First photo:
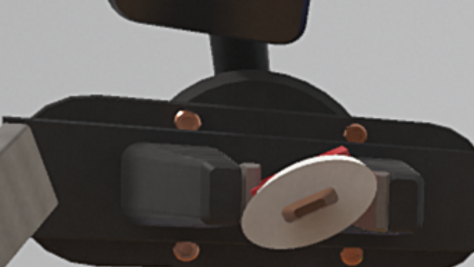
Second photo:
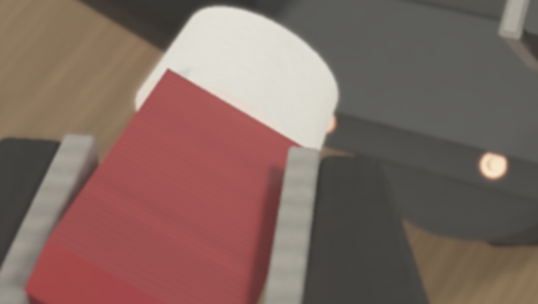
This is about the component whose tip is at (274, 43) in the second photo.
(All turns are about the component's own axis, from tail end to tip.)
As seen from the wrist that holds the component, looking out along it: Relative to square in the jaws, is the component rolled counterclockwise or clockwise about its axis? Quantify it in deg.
clockwise, 27.5 deg
